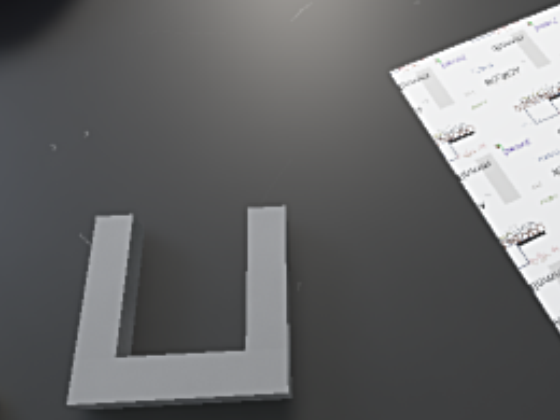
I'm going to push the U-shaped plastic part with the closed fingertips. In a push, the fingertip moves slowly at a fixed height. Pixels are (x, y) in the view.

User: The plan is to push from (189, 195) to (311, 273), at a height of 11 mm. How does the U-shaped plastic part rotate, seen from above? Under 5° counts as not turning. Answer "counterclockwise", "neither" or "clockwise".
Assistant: clockwise
